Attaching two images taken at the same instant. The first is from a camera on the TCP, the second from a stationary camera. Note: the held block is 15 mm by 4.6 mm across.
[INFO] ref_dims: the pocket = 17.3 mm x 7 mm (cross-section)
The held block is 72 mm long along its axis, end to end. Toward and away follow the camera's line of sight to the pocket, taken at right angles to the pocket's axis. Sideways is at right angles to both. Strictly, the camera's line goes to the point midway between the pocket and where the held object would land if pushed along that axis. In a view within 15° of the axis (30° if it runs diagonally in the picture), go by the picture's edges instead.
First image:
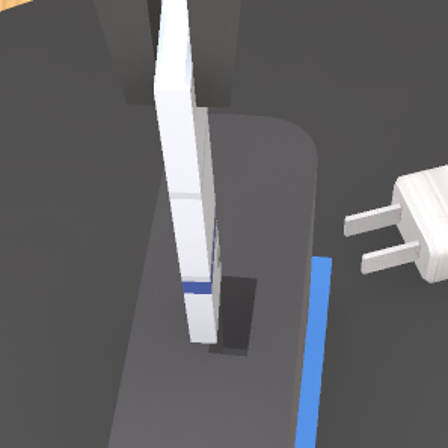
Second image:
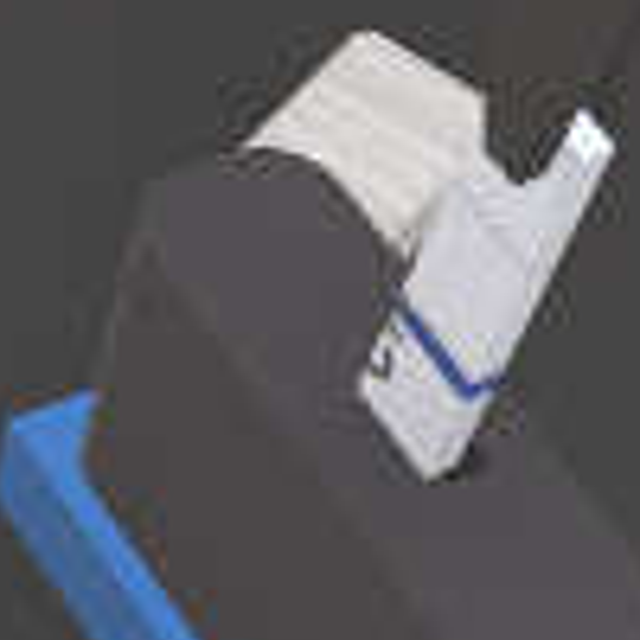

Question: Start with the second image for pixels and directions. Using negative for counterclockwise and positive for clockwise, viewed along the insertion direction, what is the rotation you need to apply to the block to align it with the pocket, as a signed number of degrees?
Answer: +4°

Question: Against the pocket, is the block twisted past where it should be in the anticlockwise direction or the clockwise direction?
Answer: anticlockwise

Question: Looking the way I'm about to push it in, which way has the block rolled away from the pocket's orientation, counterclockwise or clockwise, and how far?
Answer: Counterclockwise, 4°.

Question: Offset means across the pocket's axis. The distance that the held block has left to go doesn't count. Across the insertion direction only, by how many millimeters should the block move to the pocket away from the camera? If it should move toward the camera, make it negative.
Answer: +3.7 mm

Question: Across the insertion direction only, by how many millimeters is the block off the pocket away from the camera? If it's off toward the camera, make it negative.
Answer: -3.7 mm

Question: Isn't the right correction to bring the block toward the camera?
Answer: No

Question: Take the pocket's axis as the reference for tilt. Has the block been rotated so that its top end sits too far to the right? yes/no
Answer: yes

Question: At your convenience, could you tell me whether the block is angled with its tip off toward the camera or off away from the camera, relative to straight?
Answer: Away

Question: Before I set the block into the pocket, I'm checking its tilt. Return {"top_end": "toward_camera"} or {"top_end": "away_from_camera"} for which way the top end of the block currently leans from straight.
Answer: {"top_end": "toward_camera"}

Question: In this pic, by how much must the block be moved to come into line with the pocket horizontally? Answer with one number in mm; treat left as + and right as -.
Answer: -3.1 mm
